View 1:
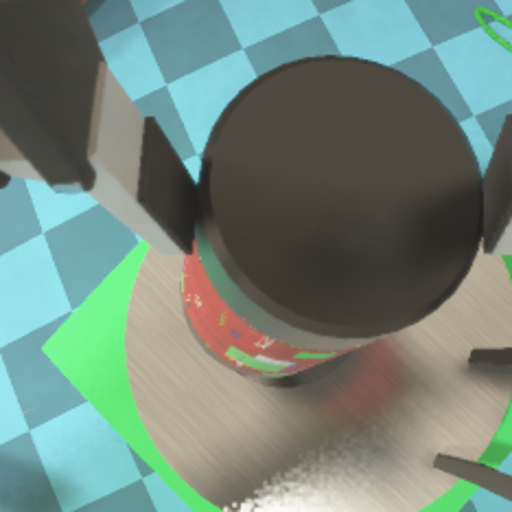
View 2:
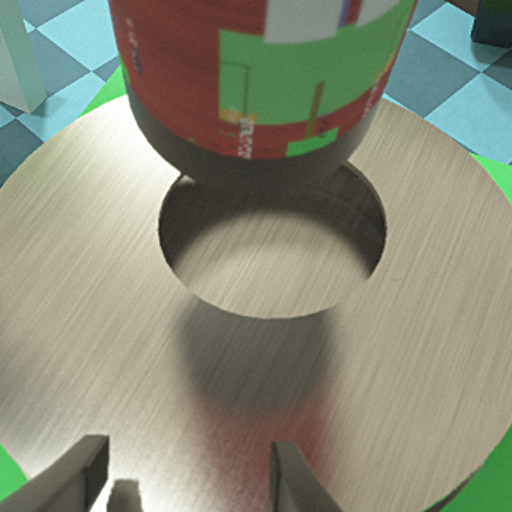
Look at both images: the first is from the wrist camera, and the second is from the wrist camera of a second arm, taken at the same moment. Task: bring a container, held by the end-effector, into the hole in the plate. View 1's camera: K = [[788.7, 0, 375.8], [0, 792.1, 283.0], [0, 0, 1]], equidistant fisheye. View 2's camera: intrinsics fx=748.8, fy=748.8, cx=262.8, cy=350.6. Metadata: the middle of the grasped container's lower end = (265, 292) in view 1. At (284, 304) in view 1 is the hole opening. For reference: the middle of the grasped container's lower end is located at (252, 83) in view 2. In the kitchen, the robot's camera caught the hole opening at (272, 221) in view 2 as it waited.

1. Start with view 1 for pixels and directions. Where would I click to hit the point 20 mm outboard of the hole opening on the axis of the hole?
(278, 294)

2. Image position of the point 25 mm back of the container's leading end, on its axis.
(277, 278)

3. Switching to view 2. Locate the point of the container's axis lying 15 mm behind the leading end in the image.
(256, 40)

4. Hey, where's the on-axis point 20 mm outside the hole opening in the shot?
(273, 171)

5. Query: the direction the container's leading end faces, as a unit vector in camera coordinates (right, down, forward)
[-0.06, 0.24, 0.97]

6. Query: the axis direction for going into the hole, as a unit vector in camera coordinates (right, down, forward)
[-0.01, 0.49, 0.87]

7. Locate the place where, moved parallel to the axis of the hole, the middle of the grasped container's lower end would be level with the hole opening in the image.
(253, 225)

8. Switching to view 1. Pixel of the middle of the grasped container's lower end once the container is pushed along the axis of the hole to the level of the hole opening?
(283, 318)

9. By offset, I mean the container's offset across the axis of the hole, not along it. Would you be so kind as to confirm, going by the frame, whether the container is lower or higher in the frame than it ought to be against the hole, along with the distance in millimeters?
Lower, 5.5 mm

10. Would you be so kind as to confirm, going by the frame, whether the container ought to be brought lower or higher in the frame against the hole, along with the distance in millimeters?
Higher, 5.5 mm

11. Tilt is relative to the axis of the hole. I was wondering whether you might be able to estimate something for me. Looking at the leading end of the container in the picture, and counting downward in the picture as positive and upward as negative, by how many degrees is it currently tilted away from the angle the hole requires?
-1.7°

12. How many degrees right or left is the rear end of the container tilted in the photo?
15.6° right.

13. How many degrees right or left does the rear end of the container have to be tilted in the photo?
15.6° left.

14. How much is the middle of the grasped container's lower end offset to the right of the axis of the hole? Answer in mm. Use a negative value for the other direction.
-0.3
